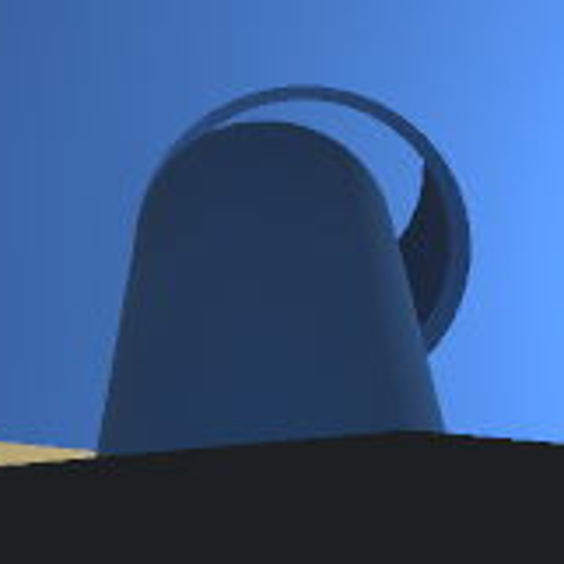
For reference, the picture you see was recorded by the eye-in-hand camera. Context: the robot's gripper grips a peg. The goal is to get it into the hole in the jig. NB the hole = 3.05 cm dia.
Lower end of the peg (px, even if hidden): [264, 240]

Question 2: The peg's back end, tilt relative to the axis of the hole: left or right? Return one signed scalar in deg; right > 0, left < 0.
0

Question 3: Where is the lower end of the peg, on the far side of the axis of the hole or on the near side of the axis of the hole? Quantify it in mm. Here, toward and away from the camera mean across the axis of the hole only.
1.8 mm to the near side
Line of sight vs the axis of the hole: 17°
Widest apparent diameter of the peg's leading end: 217 px
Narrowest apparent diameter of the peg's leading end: 208 px
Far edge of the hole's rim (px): [311, 392]
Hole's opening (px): [302, 250]
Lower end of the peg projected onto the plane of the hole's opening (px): [264, 236]
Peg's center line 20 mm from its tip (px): [266, 306]
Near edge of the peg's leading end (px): [257, 135]
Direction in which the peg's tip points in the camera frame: [0.00, -0.15, 0.99]
